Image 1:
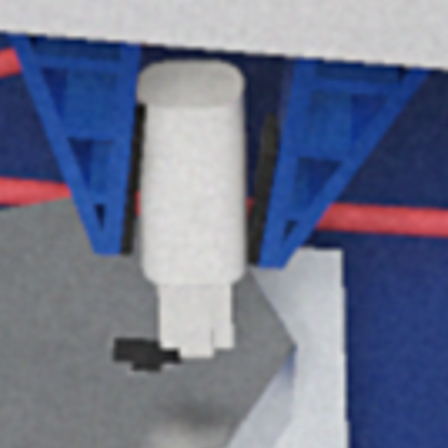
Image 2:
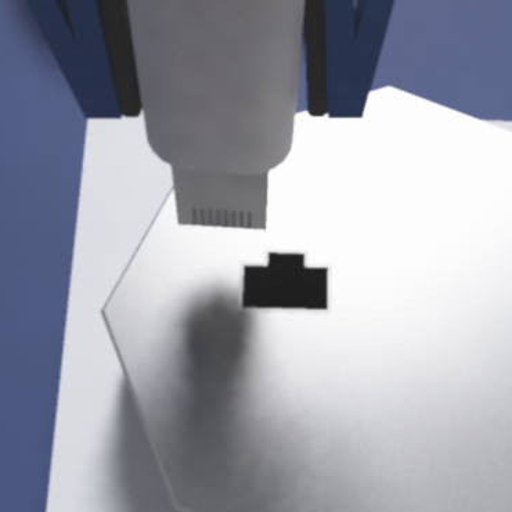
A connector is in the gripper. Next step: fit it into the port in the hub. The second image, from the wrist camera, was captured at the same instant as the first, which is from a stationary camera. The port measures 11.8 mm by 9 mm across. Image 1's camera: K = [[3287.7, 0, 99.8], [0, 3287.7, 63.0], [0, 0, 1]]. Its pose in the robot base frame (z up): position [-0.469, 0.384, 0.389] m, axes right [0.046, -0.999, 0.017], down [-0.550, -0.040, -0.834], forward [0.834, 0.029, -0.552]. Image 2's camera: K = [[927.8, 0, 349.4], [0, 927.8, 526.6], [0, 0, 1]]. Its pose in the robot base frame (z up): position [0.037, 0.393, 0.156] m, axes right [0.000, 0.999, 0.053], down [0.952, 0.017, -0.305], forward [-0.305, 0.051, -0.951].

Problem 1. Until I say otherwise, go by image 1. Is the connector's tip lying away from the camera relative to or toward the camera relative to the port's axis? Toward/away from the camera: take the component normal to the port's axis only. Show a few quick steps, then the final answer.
Image 1: tip at (197, 335), port at (147, 351)
Image 2: tip at (223, 207), port at (285, 287)
Let g be the gap along the axis, d the offset away from image 1's camera, and s the offset to the right in image 1
s ≈ 8.2 mm
In image 1 it looks 2.8 mm out along the axis: 0.78 g + 0.62 d - 0.01 s = 2.8
In image 2 it looks 10.2 mm out along the axis: 0.53 g - 0.85 d + 0.03 s = 10.2
Solving: g = 8.7 mm, d = -6.3 mm
So: toward
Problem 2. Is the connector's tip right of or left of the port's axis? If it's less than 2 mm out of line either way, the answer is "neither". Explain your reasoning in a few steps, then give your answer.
Tip at (197, 335), port at (147, 351)
Gap along the axis ≈ 8.7 mm
Pushed straight in, it lands at (195, 376)
Its miss has a component of 48.6 px right
Scale that way ≈ 5.96 px/mm
Offset = 48.6 / 5.96 = 8.2 mm
So: right
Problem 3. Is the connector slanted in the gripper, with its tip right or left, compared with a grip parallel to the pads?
right
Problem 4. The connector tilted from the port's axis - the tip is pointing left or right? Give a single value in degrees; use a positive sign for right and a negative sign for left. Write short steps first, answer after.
Tip at (197, 335)
30 mm back along its center line: (192, 188)
If it were straight, that would be at (203, 188)
The difference has a component of 10.6 px left
At about 6.24 px/mm, that's 10.6 / 6.24 = 1.7 mm
Its upper end leans asin(1.7 / 30) = 3° that way, so its tip points right
So: 3
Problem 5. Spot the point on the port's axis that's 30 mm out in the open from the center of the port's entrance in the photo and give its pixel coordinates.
(152, 207)
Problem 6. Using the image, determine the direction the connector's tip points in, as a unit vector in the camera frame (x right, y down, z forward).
[0.04, 0.84, 0.55]
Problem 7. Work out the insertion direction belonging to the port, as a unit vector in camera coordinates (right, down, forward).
[-0.02, 0.83, 0.55]
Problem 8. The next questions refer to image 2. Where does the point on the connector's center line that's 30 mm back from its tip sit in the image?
(217, 21)
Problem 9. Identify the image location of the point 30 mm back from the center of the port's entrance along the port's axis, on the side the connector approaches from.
(282, 135)
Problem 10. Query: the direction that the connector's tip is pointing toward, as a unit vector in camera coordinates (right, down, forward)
[-0.11, 0.30, 0.95]
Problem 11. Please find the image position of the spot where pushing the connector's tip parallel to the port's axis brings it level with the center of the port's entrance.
(228, 246)
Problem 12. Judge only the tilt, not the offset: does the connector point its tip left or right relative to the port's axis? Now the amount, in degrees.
left, 3 degrees
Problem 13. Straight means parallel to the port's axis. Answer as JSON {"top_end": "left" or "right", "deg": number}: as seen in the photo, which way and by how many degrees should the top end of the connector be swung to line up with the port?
{"top_end": "left", "deg": 3}
